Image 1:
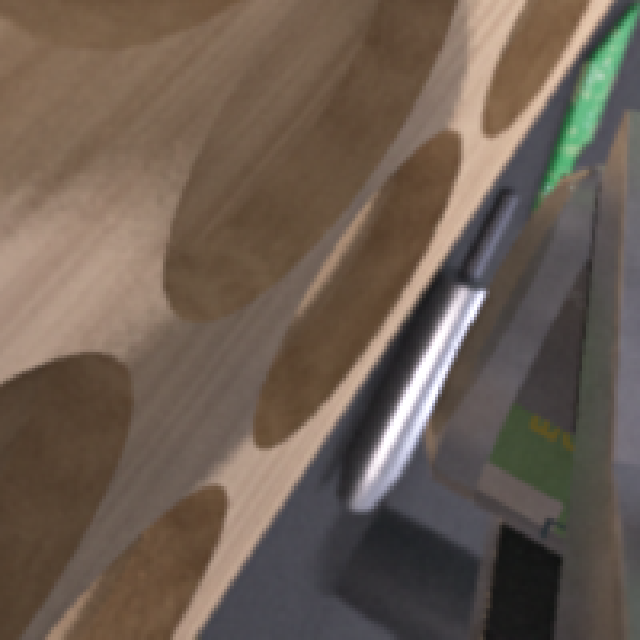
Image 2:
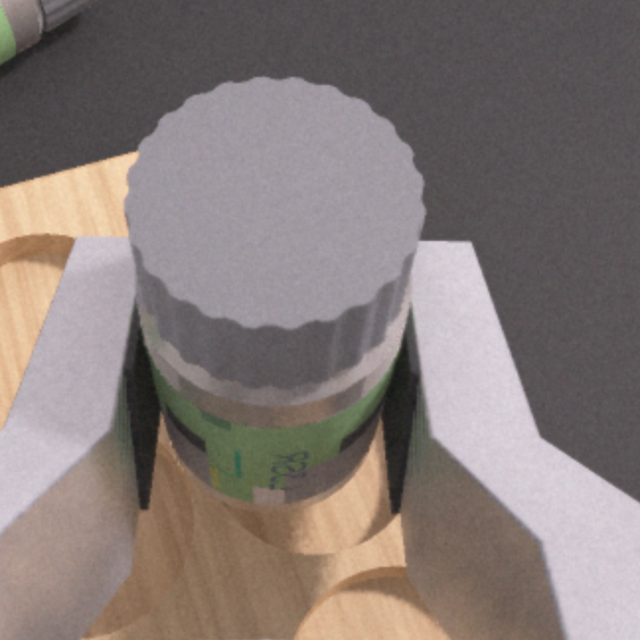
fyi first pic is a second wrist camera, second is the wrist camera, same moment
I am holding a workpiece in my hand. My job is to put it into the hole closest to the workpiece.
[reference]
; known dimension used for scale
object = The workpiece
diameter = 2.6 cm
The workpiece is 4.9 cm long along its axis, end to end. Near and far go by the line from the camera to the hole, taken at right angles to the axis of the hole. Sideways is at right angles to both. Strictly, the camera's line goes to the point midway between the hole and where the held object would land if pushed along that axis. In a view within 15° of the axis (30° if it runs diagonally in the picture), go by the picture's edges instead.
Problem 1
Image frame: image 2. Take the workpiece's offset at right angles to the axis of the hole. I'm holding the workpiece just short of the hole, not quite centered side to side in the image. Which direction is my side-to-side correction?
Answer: Rightward.

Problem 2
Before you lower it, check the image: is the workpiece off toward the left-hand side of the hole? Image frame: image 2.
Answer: Yes

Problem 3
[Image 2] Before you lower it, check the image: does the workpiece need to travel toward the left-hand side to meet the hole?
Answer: No
